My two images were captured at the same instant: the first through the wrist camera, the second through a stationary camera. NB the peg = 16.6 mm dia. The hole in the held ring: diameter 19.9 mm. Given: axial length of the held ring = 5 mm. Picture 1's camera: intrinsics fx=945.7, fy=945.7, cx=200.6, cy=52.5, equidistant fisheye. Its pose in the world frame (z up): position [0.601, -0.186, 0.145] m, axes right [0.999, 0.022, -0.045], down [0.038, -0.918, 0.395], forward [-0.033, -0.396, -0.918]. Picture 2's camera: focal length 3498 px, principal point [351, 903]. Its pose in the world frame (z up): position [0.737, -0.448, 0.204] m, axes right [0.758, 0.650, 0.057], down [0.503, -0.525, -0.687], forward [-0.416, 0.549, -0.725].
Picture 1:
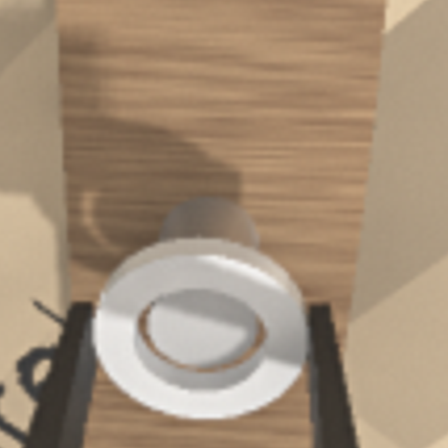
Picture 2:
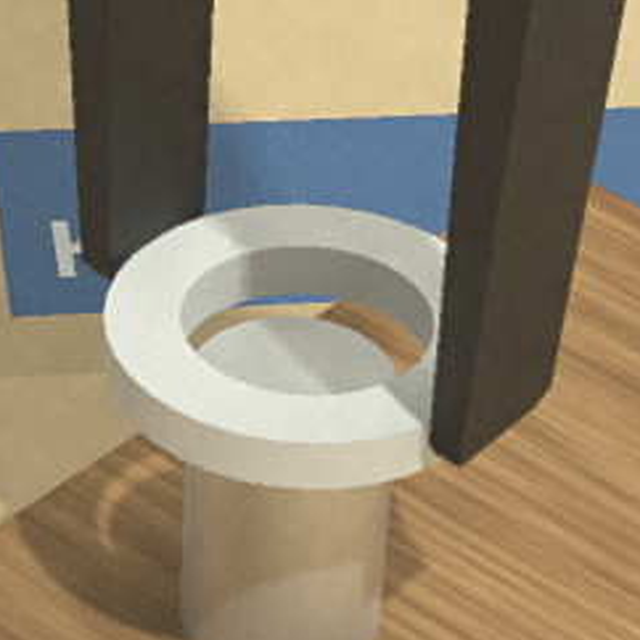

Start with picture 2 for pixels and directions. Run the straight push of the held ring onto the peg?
Yes. It's lined up and straight, so slide it straight on.

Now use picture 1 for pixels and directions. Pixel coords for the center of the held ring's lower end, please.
[202, 323]

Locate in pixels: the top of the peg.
[202, 327]

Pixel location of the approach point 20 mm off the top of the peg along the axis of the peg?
[196, 420]

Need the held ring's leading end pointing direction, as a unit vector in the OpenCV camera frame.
[0.07, -0.38, 0.92]

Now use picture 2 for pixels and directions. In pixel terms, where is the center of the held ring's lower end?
[304, 367]

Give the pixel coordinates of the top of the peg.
[293, 380]

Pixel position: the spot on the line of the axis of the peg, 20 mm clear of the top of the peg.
[305, 168]

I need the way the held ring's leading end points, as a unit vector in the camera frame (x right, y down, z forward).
[-0.05, 0.71, 0.71]

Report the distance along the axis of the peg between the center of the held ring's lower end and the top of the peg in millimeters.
0.6 mm

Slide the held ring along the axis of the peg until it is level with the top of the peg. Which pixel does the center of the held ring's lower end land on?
[304, 373]

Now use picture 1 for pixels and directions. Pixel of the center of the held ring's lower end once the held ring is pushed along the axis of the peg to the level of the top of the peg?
[202, 320]
